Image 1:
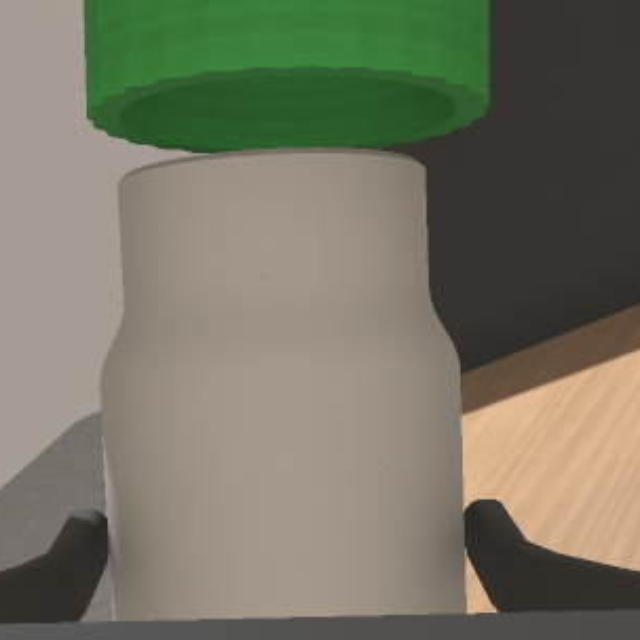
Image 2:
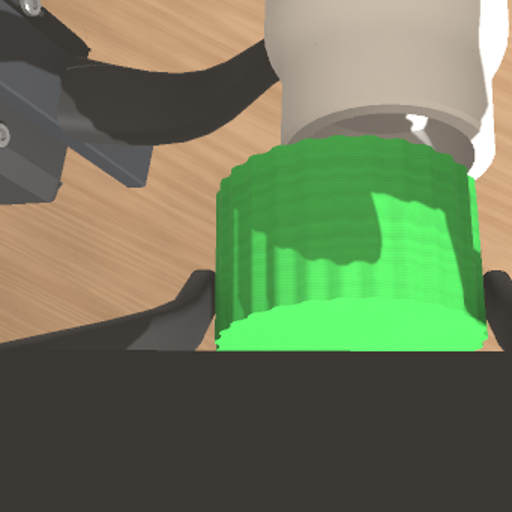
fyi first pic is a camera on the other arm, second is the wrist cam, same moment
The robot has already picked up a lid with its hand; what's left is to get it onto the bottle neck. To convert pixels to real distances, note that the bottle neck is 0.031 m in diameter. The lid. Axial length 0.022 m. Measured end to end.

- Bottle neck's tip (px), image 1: (270, 173)
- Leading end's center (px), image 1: (286, 117)
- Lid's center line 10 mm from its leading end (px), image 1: (285, 9)
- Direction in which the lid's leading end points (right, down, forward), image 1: [0.02, 1.00, 0.09]
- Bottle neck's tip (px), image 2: (387, 159)
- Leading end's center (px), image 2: (346, 199)
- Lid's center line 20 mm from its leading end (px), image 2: (350, 327)
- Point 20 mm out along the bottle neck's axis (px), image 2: (388, 288)
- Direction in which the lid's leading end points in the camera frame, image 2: [-0.03, -0.95, 0.33]
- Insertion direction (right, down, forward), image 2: [0.01, -0.94, 0.34]
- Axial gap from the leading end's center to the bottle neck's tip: 4.1 mm
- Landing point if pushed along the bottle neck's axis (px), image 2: (346, 174)
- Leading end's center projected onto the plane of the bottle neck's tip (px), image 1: (288, 161)
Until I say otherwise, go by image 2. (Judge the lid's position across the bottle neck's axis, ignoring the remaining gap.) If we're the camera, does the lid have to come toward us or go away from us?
toward us
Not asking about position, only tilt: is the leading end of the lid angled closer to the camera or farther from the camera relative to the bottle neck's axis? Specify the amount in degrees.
Closer, 1 degree
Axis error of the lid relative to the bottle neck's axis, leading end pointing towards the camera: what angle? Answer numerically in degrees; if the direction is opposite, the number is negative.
1
